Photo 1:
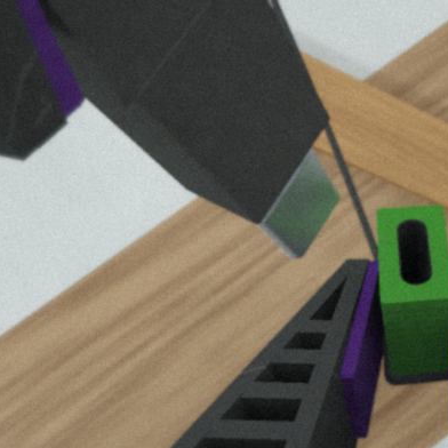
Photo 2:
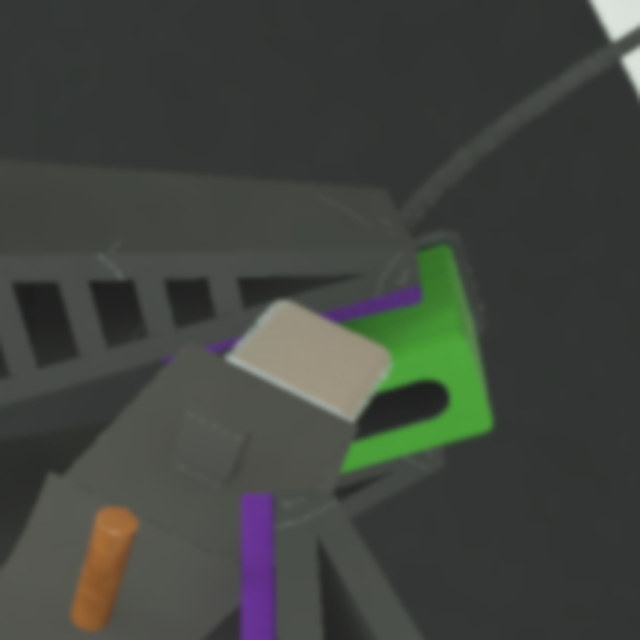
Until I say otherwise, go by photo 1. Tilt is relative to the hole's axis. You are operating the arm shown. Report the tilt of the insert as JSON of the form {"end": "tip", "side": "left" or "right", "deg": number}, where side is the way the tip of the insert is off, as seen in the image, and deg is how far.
{"end": "tip", "side": "right", "deg": 11}
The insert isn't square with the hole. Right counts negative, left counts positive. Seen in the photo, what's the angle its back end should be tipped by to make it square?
-11°
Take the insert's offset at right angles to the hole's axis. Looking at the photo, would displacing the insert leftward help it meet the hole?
No
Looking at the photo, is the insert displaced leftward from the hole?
Yes
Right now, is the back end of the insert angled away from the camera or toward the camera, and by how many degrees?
Toward the camera, 19 degrees
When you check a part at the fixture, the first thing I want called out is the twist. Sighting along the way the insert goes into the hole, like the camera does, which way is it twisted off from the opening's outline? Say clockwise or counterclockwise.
clockwise
